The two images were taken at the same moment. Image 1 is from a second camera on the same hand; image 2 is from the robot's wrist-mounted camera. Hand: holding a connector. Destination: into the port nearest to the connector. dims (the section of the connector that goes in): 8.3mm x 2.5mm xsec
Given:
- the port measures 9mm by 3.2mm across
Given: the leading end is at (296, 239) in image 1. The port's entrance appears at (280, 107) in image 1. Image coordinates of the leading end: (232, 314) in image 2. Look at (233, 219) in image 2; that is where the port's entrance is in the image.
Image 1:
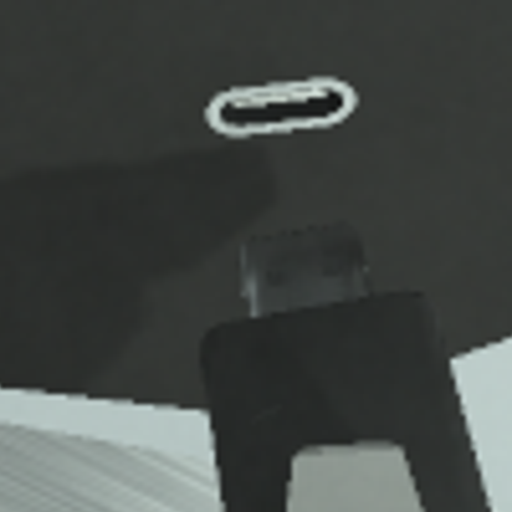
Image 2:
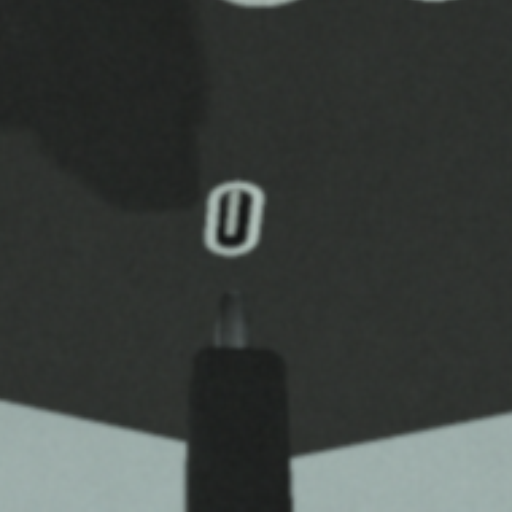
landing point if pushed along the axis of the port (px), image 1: (279, 117)
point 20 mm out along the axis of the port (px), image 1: (316, 358)
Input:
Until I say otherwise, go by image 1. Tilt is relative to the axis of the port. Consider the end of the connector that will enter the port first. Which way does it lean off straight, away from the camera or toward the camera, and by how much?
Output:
Toward the camera, 4°
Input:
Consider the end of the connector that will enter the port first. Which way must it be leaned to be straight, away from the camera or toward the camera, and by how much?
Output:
Away from the camera, 4°
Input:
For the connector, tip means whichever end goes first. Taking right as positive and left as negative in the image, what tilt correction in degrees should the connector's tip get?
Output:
4°
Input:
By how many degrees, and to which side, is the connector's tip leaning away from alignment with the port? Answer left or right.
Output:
4 degrees, left
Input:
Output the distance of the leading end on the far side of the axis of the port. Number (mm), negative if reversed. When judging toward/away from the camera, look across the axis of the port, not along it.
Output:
1.1
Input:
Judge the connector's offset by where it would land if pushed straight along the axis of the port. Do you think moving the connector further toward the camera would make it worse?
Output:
No
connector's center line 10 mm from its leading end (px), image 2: (234, 425)
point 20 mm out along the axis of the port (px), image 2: (256, 418)
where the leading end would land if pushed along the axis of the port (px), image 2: (222, 217)
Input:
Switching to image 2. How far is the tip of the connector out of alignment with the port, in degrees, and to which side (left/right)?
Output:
4 degrees, right
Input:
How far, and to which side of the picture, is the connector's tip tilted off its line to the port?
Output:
4° to the right
